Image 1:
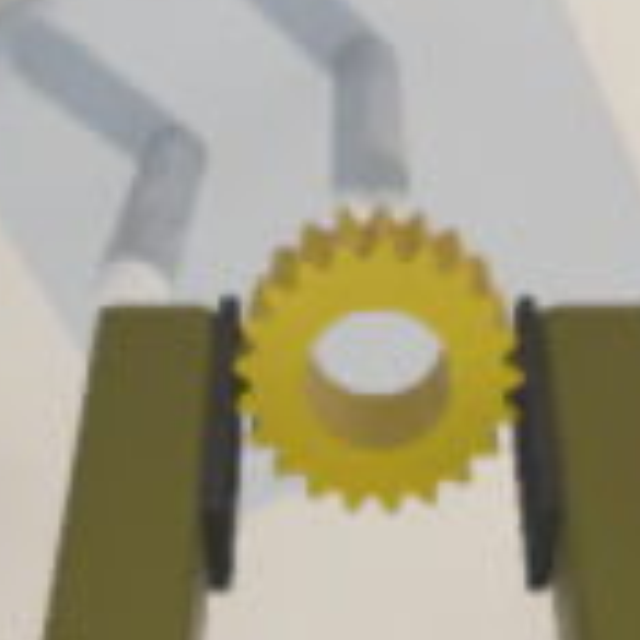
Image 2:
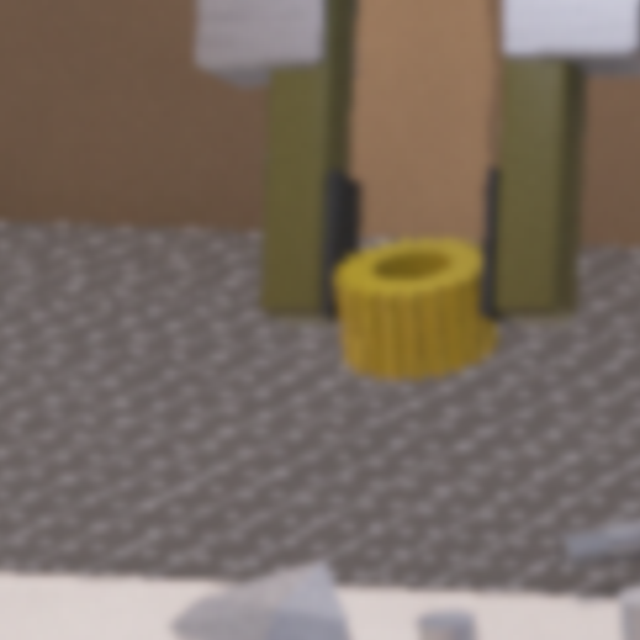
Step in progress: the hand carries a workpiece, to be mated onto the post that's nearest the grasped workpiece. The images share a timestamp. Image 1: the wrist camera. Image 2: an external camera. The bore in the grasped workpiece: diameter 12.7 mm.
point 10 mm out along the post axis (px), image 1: (371, 216)
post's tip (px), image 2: (446, 618)
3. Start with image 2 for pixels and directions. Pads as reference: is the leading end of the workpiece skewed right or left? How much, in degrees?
1° left
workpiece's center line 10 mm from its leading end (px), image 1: (377, 366)
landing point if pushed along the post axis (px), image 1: (370, 166)
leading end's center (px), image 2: (422, 350)
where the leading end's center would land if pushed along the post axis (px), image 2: (441, 623)
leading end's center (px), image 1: (376, 331)
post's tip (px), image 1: (370, 186)
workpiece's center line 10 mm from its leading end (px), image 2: (415, 290)
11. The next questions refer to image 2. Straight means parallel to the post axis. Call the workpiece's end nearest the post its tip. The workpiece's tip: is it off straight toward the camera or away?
Away, by 8°.
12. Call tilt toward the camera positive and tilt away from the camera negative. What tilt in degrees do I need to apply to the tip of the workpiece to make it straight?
+8°
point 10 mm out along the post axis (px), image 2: (442, 559)
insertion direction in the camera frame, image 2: [0.08, 0.91, 0.40]
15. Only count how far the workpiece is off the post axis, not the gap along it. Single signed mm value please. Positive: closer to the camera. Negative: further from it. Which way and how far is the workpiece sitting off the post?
2.5
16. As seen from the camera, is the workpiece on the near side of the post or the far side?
near
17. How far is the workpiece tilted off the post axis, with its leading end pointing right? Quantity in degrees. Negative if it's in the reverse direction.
2
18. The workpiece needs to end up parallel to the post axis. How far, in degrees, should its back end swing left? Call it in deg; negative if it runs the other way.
-2
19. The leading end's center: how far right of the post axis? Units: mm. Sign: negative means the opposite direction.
-0.8
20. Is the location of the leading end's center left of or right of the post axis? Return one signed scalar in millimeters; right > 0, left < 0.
-0.8
